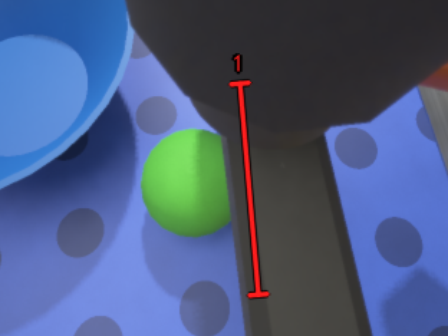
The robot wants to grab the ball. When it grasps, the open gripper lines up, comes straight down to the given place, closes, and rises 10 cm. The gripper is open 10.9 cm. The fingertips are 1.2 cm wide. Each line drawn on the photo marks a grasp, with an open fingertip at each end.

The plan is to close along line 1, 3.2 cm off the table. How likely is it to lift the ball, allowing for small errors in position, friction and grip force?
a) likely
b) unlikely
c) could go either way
b
